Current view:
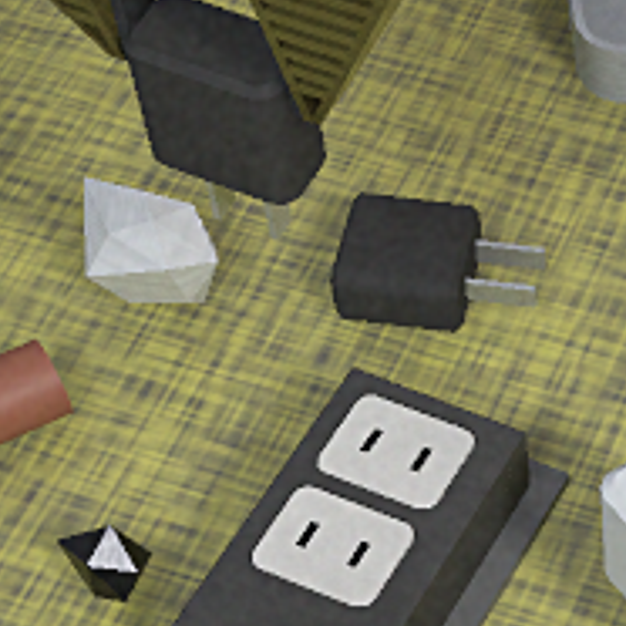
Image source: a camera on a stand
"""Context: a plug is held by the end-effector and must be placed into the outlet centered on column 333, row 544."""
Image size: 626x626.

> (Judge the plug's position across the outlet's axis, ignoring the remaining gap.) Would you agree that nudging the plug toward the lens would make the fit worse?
No
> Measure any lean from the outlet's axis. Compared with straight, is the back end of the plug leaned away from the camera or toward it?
Toward the camera
